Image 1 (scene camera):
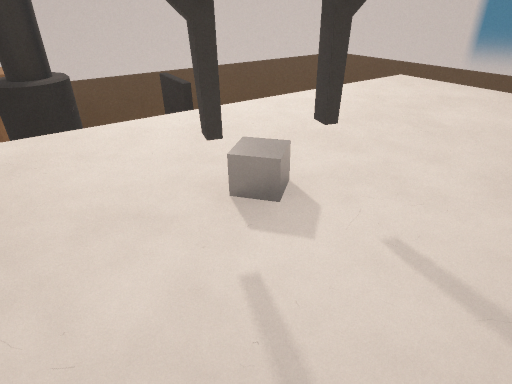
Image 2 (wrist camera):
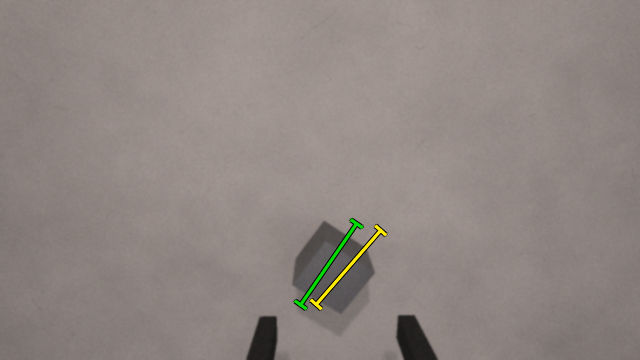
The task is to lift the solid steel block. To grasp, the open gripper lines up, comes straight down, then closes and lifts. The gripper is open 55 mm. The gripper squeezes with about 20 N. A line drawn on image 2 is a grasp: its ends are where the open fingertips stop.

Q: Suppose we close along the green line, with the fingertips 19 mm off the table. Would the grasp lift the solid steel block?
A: Yes.
